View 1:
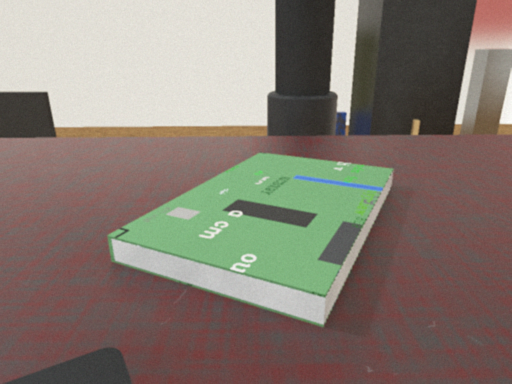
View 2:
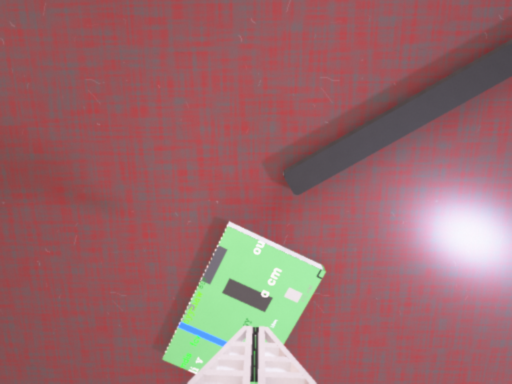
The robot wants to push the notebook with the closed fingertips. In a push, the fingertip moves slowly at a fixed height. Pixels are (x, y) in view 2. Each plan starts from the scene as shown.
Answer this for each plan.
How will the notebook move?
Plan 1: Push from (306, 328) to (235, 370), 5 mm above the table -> It slides, and turns clockwise by about 20° (seen from above).
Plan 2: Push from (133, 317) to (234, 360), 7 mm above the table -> It slides, and turns counterclockwise by about 35° (seen from above).
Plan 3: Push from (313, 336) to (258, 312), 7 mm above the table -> It slides, and turns counterclockwise by about 10° (seen from above).
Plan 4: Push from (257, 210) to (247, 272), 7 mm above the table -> It slides along with almost no turn.
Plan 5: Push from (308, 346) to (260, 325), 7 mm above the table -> It slides along with almost no turn.
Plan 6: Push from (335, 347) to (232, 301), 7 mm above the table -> It slides, and turns counterclockwise by about 15° (seen from above).
